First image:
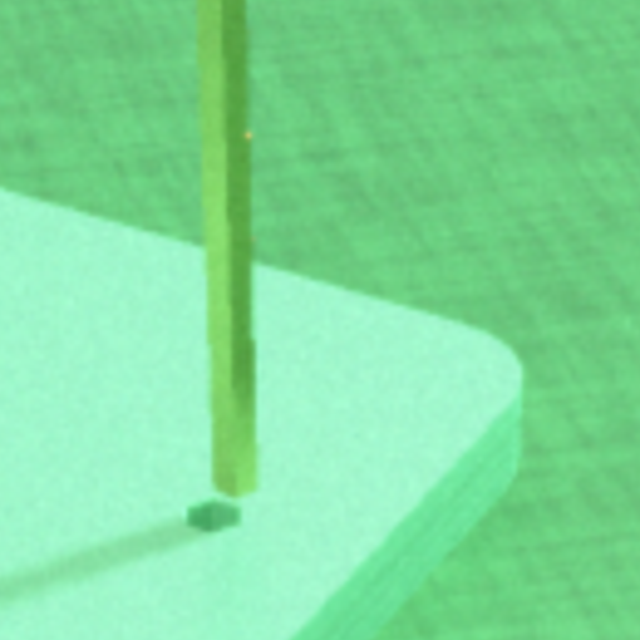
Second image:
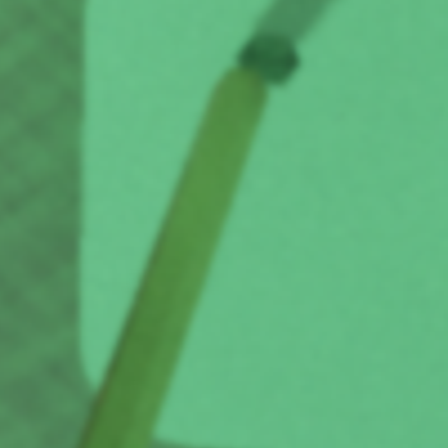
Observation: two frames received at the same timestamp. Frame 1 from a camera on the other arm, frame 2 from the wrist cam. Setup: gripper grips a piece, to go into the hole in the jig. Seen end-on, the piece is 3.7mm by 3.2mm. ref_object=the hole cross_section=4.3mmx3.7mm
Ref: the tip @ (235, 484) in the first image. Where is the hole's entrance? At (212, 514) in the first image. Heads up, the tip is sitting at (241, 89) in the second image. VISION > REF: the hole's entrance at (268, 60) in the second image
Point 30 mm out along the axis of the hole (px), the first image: (213, 142)
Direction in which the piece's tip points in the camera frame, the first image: [0.00, 0.76, 0.65]
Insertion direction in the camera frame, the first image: [-0.02, 0.85, 0.52]
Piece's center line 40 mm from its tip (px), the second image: (139, 372)
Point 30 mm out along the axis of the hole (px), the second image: (222, 325)
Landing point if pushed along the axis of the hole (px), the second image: (245, 68)
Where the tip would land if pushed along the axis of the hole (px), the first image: (235, 515)

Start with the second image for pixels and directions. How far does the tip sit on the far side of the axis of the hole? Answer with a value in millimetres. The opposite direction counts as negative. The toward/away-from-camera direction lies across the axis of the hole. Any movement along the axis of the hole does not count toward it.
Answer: 0.9

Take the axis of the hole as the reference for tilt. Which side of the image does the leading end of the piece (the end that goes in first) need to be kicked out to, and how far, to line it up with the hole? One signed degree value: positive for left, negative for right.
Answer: 4°

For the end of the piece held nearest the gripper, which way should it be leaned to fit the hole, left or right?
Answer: right

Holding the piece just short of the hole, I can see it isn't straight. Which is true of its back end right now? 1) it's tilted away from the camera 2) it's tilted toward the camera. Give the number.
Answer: 2

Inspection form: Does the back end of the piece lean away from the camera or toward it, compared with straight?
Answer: The back end leans 8° toward the camera.

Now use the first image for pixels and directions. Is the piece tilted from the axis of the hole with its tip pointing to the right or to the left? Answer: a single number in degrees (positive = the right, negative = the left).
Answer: 2

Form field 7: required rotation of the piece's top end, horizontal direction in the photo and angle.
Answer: Right, 2°

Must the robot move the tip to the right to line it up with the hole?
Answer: No

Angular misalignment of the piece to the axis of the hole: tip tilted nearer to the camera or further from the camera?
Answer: Further

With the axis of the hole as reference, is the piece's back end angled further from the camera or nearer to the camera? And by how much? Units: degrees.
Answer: Nearer, 9°
